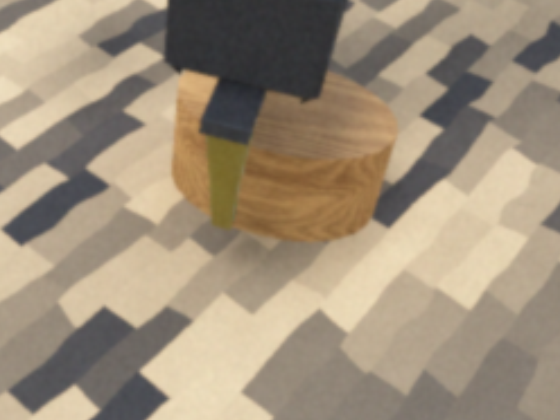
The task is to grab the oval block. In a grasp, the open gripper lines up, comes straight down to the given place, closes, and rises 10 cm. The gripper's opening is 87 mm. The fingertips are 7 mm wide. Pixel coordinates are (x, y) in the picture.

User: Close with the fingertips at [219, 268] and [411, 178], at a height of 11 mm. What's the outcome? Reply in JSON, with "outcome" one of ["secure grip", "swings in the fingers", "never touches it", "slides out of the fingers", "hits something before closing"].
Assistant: {"outcome": "slides out of the fingers"}
